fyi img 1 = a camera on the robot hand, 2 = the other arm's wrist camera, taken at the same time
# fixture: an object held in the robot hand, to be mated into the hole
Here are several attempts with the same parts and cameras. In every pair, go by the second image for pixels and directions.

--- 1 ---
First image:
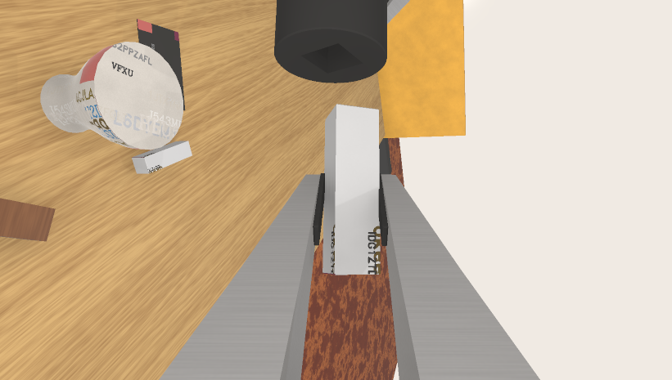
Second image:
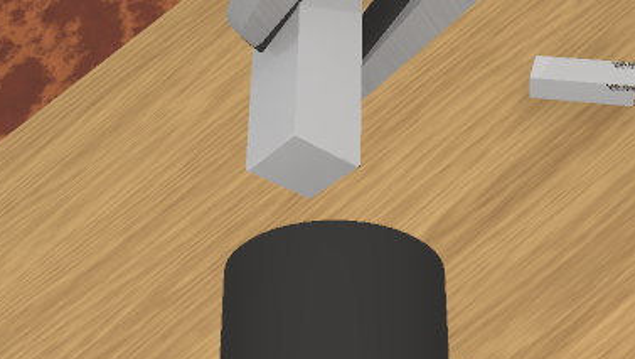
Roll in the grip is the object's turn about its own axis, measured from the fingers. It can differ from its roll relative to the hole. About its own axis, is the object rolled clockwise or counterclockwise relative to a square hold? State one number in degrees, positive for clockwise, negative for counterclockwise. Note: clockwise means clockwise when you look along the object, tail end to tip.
18
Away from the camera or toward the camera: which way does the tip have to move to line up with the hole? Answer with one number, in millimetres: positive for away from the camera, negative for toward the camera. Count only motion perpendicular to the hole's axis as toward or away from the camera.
5.0

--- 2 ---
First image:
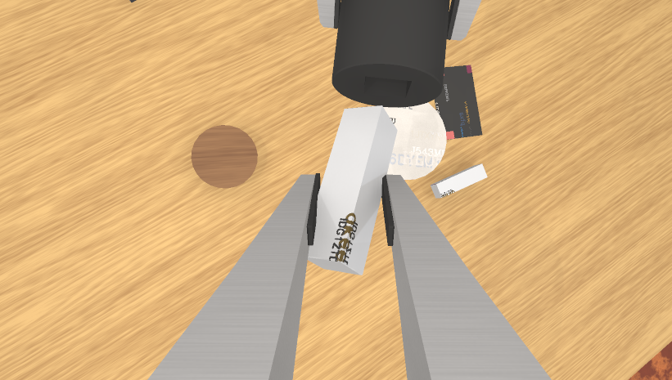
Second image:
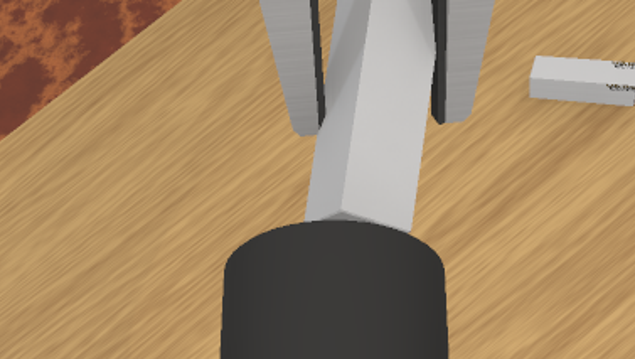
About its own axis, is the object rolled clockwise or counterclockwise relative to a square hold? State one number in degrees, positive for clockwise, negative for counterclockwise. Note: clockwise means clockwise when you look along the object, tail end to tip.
-27
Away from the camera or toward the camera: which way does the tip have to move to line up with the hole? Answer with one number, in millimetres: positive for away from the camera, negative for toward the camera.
-3.4
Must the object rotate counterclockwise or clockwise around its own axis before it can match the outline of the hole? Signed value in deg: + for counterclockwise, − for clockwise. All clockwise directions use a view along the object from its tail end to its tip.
-30

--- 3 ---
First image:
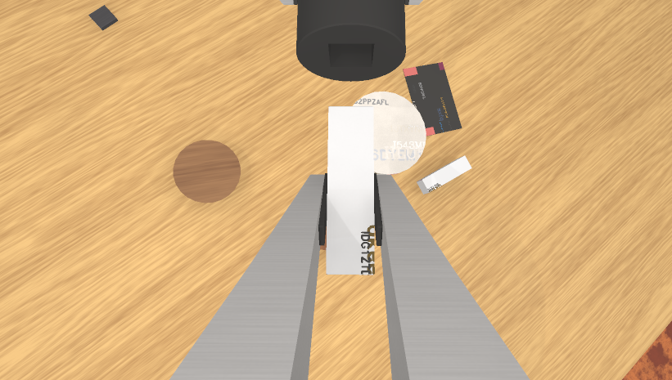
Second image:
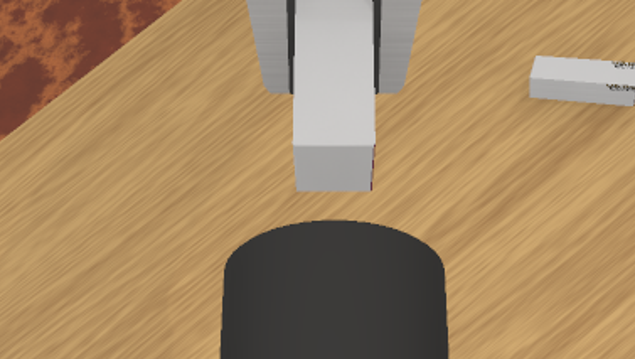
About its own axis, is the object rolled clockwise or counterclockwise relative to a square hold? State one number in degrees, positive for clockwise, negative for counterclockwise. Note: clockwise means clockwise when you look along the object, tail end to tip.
0
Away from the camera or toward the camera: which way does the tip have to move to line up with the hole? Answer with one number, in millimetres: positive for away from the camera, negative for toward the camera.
0.0
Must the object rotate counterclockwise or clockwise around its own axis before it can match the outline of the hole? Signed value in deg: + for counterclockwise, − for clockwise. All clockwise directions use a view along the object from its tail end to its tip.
0
